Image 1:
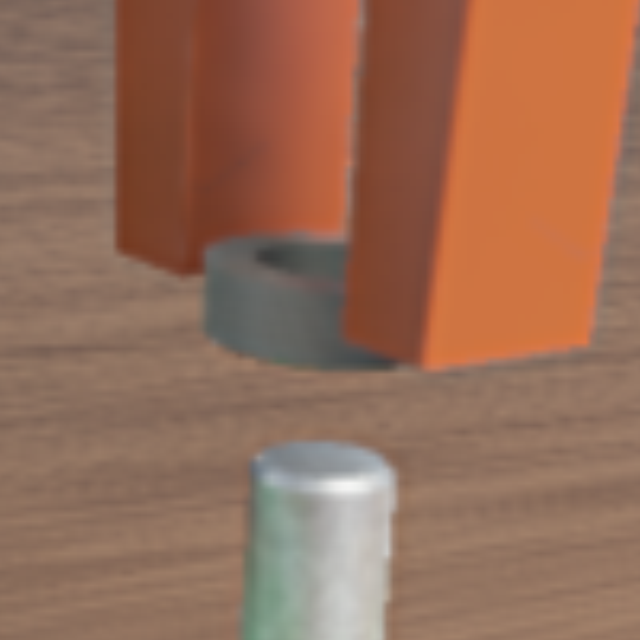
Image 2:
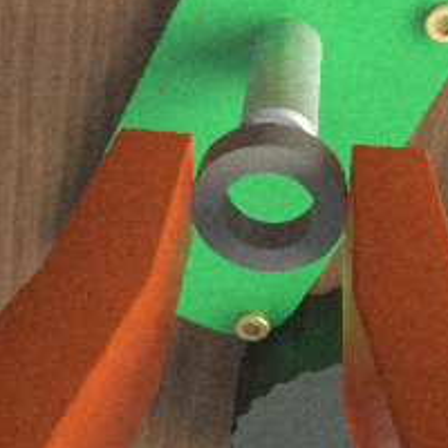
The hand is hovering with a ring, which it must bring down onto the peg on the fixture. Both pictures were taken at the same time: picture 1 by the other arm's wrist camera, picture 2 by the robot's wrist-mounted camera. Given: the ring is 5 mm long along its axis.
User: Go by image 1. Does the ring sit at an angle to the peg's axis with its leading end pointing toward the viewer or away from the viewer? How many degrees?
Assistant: 0 degrees
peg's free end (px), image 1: (322, 460)
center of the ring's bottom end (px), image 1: (328, 337)
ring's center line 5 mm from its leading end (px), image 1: (333, 267)
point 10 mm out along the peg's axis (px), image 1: (331, 324)
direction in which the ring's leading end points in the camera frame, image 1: [-0.06, 0.97, 0.25]
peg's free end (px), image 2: (276, 145)
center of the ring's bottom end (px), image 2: (271, 186)
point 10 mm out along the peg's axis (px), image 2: (270, 188)
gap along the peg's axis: 9.1 mm
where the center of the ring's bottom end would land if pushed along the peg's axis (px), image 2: (276, 147)
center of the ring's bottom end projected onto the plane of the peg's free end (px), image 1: (320, 460)
